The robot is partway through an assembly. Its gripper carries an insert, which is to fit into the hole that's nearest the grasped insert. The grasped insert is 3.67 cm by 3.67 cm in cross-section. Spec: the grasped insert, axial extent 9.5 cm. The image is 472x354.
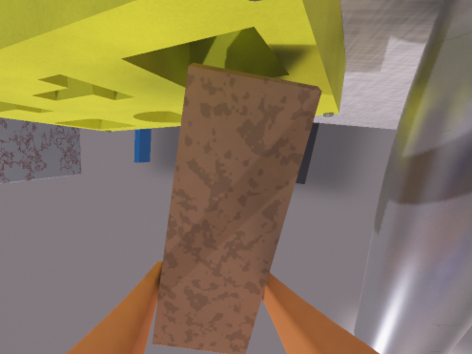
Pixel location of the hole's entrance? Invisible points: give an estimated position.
[212, 67]
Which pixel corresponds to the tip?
[245, 86]
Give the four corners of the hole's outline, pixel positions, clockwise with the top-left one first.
[120, 58], [254, 26], [289, 75], [189, 89]
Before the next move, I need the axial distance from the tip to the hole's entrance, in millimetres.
5.8 mm
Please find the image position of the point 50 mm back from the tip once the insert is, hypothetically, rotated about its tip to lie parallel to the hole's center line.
[238, 234]
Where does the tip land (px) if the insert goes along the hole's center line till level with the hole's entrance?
[246, 66]
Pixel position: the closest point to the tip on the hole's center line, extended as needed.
[211, 87]
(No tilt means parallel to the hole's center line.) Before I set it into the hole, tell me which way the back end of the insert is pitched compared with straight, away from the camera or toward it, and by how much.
Away from the camera by 3°
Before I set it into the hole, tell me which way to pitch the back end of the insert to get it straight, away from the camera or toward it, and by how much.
Toward the camera by 3°
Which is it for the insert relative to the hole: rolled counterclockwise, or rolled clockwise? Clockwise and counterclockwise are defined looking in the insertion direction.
Clockwise
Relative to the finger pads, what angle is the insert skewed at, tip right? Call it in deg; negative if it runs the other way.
9
